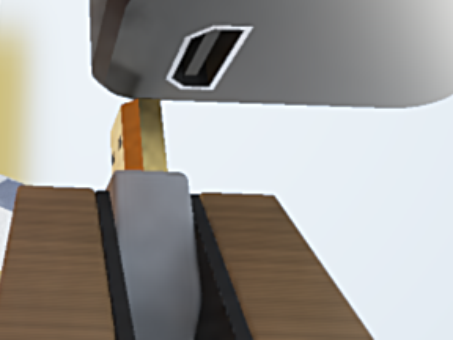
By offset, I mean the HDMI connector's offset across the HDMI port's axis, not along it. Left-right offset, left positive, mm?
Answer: 8.8 mm

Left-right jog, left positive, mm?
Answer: -8.8 mm

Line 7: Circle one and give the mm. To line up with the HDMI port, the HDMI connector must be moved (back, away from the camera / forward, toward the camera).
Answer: Forward, toward the camera, 12.5 mm

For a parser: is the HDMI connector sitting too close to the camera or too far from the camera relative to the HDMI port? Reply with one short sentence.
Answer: It is too far from the camera.
